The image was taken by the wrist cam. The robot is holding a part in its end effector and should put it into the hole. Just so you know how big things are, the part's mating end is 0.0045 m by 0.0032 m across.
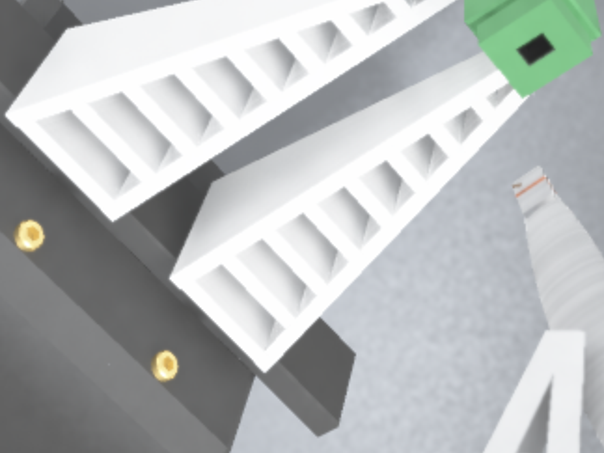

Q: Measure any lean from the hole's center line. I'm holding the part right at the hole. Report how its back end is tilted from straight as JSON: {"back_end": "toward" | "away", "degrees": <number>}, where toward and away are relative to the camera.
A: {"back_end": "toward", "degrees": 5}
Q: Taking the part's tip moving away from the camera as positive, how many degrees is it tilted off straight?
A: 5°
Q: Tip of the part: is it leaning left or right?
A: Left.
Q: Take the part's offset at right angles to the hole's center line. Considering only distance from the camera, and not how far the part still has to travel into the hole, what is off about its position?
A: It is too far from the camera
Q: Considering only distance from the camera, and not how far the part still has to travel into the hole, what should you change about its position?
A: Move it closer to the camera
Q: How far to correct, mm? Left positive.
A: -2.7 mm
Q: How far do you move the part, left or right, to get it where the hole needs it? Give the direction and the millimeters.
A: 2.7 mm right
